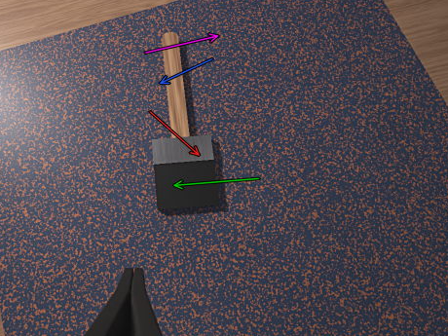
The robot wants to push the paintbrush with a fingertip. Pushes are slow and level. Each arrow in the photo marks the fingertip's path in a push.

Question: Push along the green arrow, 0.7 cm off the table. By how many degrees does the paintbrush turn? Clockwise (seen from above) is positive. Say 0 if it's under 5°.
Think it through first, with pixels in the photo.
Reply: The push goes from (258, 178) to (174, 185).
In the photo, it goes mostly left.
The center of mass is at (180, 138).
The push's line passes below the center of mass.
Pushing left, below the center of mass, turns it clockwise.
Answer: 21
